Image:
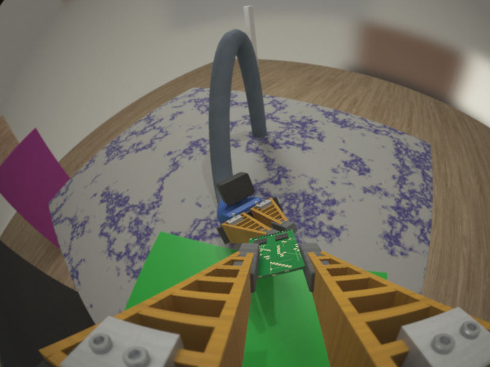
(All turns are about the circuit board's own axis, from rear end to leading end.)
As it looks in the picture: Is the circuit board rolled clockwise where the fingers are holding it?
No
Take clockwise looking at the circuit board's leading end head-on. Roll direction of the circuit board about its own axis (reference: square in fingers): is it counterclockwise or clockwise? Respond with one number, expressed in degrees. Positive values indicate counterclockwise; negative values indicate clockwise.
-14
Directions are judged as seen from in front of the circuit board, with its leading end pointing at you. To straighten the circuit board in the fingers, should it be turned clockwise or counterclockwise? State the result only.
Counterclockwise
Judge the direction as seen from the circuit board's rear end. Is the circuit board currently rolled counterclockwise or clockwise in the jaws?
Counterclockwise
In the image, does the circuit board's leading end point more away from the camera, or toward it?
Away
